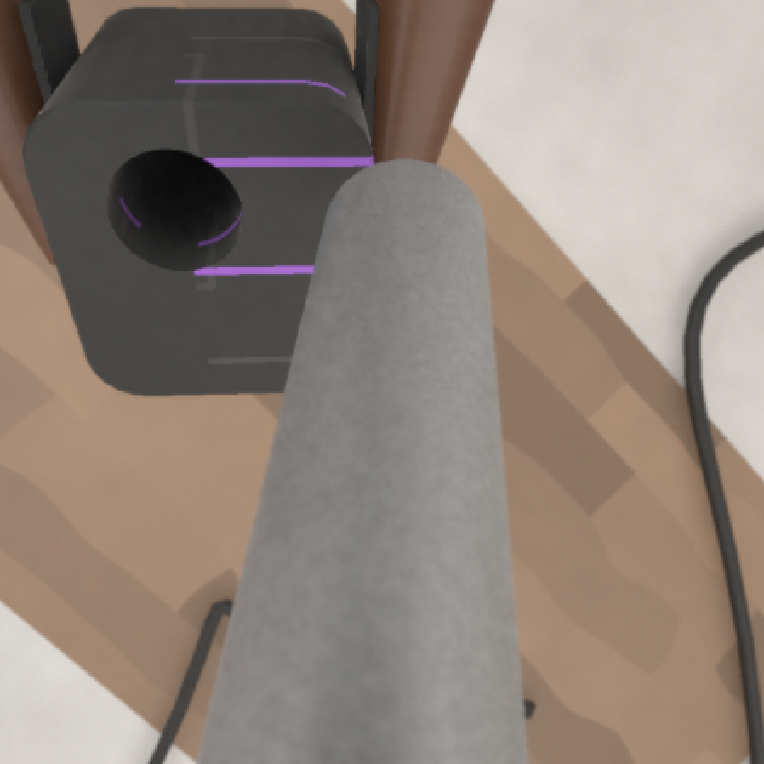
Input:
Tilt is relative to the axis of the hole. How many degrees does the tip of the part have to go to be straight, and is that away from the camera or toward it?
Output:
3°, away from the camera

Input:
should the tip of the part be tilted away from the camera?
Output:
yes

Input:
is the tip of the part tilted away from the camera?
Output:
no

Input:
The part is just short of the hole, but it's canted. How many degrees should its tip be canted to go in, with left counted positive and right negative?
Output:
+10°

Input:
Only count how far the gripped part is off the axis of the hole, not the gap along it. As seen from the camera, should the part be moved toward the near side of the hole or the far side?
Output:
far

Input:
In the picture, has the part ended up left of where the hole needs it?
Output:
No

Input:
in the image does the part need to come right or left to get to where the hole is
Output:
left
